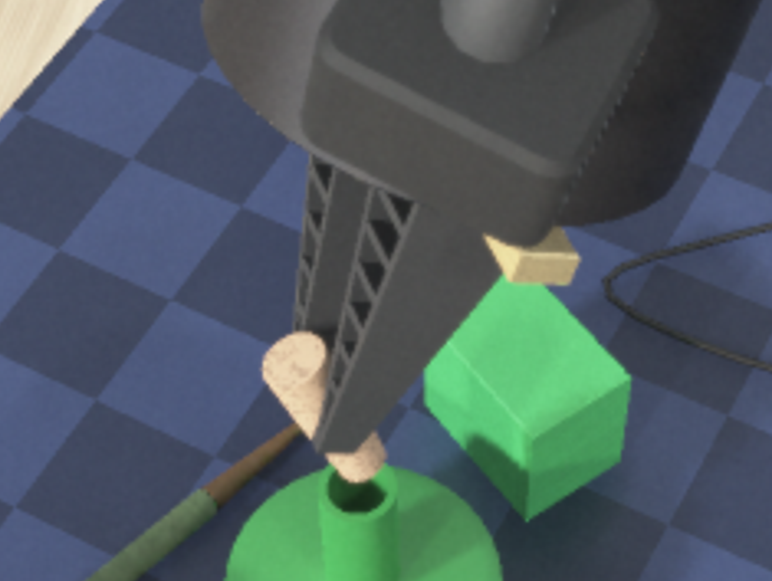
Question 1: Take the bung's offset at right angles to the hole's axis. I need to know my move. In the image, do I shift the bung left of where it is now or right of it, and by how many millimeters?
Left of it, 1.3 mm
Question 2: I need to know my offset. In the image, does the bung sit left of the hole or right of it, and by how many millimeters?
Right of it, 1.3 mm
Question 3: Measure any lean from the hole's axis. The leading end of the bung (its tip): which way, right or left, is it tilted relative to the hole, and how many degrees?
Right, 20°
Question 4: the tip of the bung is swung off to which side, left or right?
right
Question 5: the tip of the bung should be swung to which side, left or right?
left
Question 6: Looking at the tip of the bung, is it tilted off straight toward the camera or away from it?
Toward
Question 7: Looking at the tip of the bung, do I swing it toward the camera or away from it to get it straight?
Away
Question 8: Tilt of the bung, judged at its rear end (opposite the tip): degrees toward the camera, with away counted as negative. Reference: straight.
-6°
